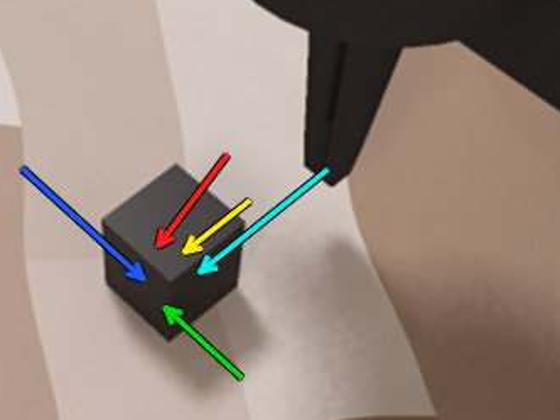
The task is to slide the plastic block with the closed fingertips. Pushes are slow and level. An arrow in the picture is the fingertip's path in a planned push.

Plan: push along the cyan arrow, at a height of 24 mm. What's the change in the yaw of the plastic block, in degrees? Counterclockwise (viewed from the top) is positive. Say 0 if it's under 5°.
-36
